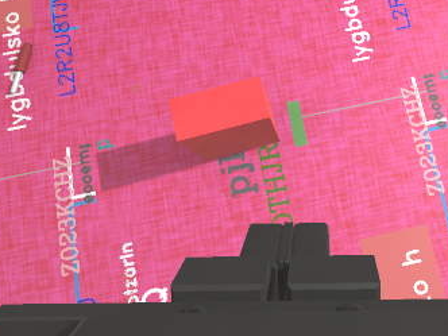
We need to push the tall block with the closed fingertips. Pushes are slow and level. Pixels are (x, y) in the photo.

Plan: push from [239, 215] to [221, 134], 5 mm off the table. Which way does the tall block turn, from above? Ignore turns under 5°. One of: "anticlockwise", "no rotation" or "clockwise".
clockwise
